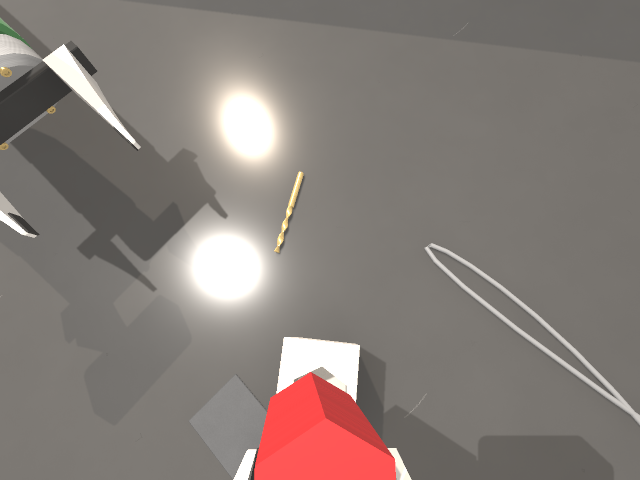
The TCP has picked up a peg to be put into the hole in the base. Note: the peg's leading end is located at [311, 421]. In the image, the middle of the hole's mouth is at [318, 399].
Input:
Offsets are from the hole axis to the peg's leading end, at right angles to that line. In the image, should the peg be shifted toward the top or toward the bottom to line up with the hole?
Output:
Toward the bottom

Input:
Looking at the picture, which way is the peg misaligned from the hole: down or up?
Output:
Up

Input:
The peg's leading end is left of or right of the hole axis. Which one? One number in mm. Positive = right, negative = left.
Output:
0.5

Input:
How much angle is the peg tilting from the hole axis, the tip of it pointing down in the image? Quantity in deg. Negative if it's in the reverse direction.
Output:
-4

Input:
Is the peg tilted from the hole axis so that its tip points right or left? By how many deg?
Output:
8° left

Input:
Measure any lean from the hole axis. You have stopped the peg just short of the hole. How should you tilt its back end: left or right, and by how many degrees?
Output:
Left, 8°

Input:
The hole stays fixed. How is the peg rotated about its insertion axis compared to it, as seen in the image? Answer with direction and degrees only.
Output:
counterclockwise 7 degrees

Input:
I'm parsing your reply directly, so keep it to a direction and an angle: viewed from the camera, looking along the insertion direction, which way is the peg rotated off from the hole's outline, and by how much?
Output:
counterclockwise 7°

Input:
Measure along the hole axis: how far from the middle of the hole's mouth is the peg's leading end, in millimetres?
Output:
Hard to tell from nearly end-on: probably 45 to 65 mm. A side view would help.
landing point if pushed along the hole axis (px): [319, 392]
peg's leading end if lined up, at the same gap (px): [309, 432]
